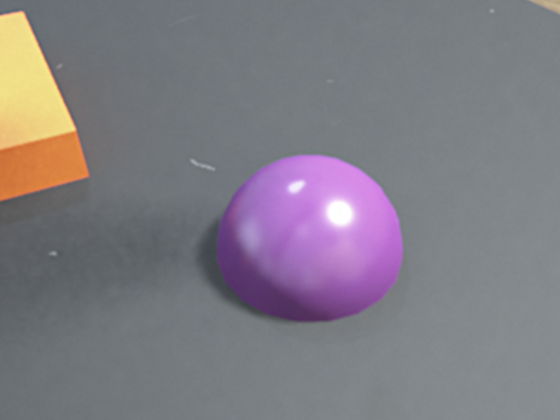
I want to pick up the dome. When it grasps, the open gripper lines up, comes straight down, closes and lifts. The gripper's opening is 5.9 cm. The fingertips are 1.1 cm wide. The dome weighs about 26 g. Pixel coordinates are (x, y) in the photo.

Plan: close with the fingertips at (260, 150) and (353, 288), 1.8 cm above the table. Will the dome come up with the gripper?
No
